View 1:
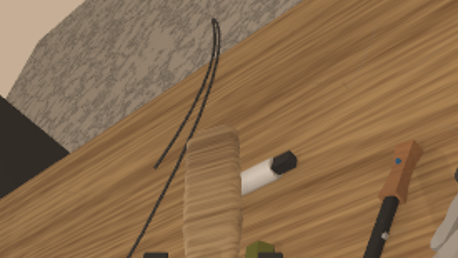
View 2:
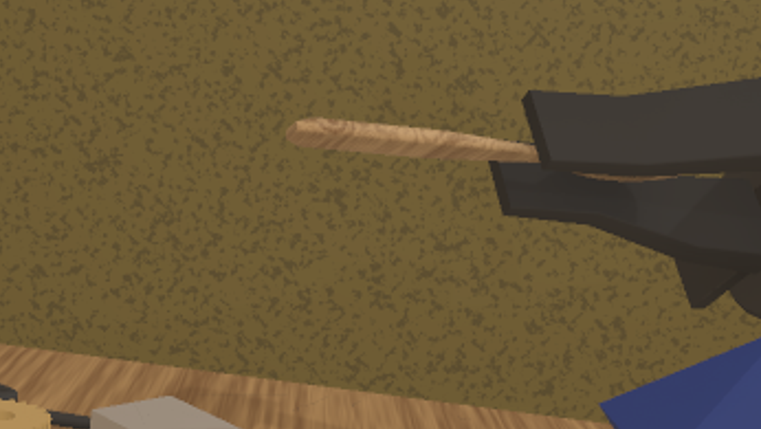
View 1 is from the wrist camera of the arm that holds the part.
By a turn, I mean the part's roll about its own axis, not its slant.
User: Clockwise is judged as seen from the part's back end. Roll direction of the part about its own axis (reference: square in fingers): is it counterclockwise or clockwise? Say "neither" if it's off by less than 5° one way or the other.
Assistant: counterclockwise
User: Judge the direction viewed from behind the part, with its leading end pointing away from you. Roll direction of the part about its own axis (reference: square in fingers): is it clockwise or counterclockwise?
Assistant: counterclockwise
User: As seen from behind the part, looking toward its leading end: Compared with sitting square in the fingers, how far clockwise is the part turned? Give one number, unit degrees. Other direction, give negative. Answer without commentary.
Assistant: -18.0
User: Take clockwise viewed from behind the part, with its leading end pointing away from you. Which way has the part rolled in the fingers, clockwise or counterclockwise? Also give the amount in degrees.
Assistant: counterclockwise, 18.0°
